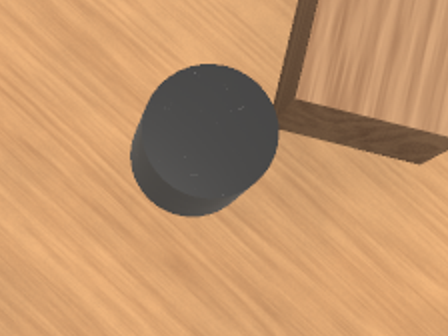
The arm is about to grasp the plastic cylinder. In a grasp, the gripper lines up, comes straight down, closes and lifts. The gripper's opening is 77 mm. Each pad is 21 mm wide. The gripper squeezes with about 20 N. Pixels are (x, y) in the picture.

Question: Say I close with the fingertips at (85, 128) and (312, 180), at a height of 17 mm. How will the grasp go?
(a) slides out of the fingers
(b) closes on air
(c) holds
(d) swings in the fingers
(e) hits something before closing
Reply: c
